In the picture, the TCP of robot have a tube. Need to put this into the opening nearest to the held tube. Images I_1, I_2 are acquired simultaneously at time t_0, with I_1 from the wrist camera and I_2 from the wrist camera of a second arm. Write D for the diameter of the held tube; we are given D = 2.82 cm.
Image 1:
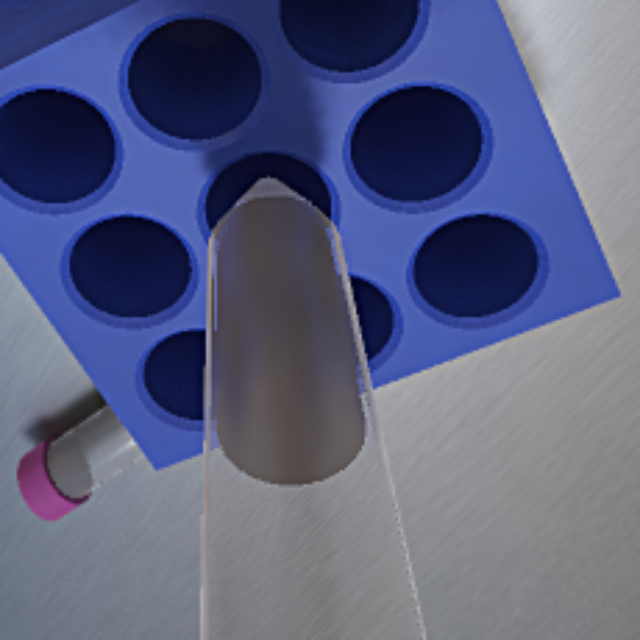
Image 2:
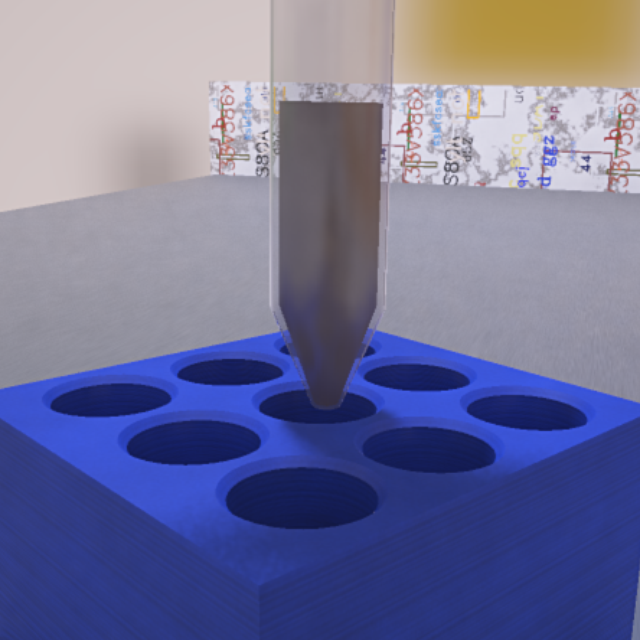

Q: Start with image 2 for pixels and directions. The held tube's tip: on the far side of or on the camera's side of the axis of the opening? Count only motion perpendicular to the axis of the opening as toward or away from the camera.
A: camera's side

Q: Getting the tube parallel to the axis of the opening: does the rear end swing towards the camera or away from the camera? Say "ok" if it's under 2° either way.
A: ok
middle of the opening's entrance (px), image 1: [268, 213]
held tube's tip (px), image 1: [268, 190]
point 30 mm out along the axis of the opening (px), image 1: [275, 292]
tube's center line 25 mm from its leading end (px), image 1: [274, 252]
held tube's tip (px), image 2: [326, 405]
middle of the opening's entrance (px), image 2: [318, 400]
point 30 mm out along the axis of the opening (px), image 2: [319, 287]
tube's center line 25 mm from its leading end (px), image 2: [327, 308]
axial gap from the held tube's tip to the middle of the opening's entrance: 1.1 mm
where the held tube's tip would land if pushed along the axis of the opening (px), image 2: [326, 409]
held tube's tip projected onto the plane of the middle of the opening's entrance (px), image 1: [268, 187]
